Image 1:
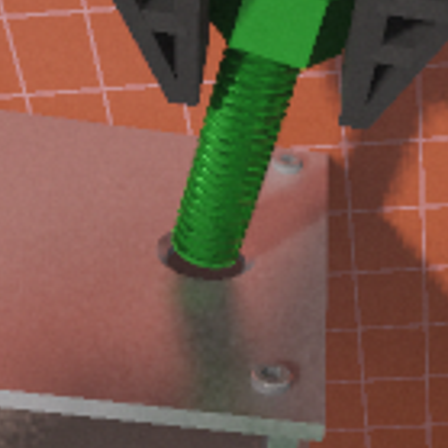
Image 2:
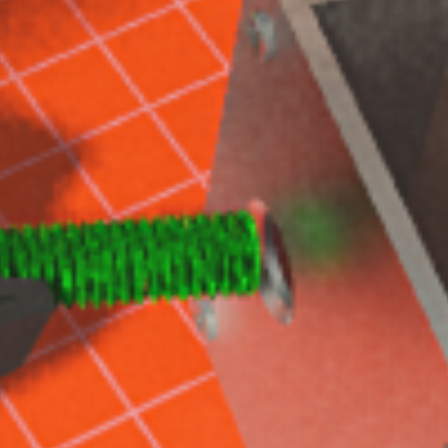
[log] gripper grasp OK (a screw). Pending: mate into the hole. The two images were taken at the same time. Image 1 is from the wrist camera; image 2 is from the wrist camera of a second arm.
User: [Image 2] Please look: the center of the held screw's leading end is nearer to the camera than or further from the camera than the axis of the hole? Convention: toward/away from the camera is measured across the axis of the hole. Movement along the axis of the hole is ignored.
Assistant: Nearer
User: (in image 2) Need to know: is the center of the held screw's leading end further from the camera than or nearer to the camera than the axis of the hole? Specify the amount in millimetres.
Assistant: Nearer, 2 mm
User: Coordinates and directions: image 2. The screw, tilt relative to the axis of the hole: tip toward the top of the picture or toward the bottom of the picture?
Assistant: Down
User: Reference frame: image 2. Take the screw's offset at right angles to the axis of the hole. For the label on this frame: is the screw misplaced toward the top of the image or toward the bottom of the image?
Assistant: Top
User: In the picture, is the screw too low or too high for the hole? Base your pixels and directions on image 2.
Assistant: It's too high in the picture.
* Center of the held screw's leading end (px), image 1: [204, 248]
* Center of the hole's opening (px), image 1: [206, 251]
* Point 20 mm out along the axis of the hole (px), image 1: [219, 88]
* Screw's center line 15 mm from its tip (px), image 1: [239, 133]
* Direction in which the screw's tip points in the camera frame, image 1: [-0.32, 0.72, 0.62]
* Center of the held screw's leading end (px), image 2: [251, 253]
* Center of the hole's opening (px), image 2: [269, 262]
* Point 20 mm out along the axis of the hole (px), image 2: [56, 316]
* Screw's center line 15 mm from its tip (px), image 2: [82, 264]
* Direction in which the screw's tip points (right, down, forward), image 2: [1.00, -0.07, 0.06]
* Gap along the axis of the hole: 2 mm
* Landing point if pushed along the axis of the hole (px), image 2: [273, 247]
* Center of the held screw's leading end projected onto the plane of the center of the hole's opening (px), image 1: [203, 264]
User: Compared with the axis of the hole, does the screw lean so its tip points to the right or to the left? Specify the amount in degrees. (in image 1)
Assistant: Left, 10.1°
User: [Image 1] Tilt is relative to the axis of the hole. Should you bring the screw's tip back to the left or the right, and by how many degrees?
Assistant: The right, 10.1°
